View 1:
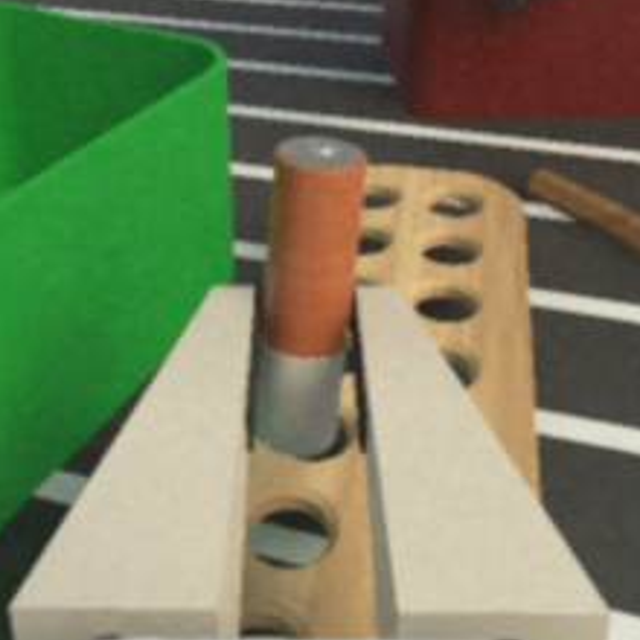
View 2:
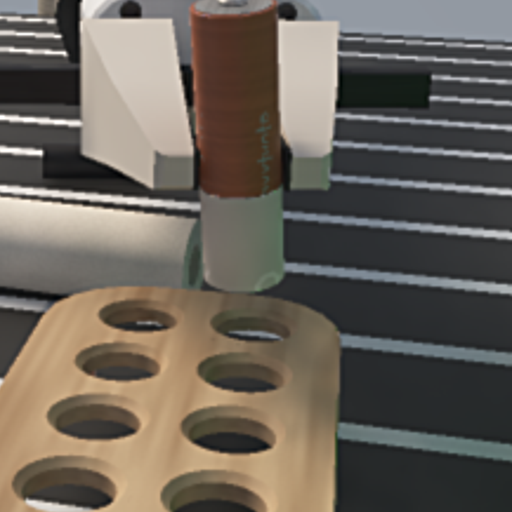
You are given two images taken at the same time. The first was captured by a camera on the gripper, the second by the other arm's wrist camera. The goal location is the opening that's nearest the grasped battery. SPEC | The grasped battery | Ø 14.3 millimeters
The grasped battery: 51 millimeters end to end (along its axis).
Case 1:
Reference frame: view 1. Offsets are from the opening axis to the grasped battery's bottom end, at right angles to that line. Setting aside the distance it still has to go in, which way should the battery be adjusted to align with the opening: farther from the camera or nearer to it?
Nearer
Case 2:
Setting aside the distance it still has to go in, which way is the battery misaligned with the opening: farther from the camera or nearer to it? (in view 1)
Farther
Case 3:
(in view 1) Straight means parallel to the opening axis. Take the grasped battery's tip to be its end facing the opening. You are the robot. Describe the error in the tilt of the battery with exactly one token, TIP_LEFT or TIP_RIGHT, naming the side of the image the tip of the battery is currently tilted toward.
TIP_LEFT
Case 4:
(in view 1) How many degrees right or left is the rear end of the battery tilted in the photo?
6° right.
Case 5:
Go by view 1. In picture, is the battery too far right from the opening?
Yes
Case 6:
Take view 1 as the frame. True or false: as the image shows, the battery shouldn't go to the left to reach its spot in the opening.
False
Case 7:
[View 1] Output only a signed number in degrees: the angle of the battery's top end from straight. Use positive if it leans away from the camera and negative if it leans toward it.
6
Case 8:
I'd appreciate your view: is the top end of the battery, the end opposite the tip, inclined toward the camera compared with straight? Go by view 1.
No
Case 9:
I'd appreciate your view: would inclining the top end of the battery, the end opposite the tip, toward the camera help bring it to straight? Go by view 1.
Yes
